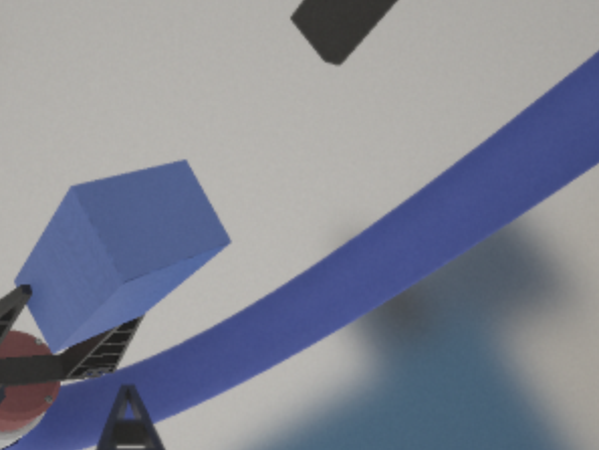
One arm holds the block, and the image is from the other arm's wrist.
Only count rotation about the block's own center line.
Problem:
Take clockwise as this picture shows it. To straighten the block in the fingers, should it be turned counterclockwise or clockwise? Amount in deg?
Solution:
Clockwise, 19°
